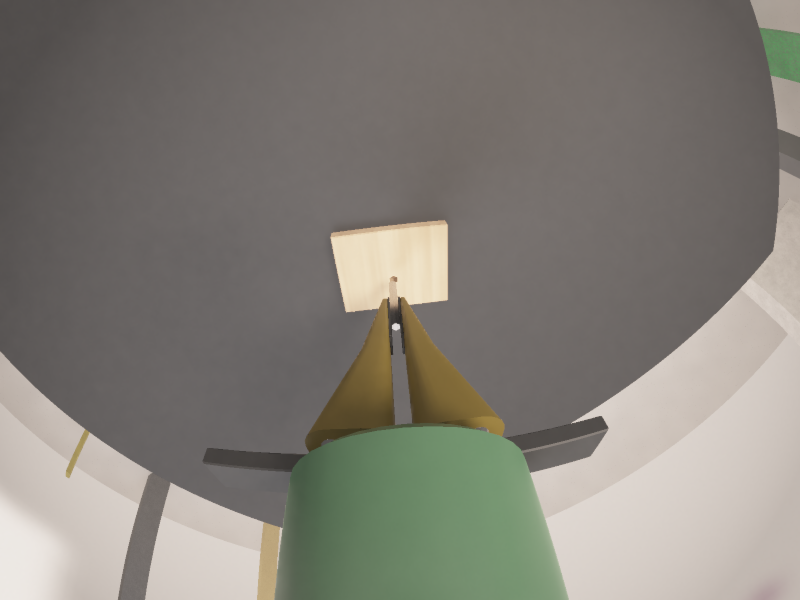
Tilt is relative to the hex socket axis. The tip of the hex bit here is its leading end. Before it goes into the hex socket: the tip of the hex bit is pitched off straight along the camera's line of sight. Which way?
Away from the lens

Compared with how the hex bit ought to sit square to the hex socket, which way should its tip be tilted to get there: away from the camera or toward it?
Toward it

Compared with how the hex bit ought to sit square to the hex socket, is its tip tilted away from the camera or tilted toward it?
Away from the camera

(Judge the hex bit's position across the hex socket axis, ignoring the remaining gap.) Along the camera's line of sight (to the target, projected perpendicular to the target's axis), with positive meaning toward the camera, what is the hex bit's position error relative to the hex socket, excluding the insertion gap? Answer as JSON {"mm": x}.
{"mm": 3.3}

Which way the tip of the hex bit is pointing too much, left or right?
It points too much to the right.

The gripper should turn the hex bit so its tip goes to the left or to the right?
So the tip goes to the left.

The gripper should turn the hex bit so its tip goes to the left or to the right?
So the tip goes to the left.

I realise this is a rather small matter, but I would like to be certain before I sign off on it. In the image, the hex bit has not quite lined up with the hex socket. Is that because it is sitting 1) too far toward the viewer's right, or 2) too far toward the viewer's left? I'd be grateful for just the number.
2

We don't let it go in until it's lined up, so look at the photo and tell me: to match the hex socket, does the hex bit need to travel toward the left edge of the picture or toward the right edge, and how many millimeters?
Toward the right edge, 1.0 mm

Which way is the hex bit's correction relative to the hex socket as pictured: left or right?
Right
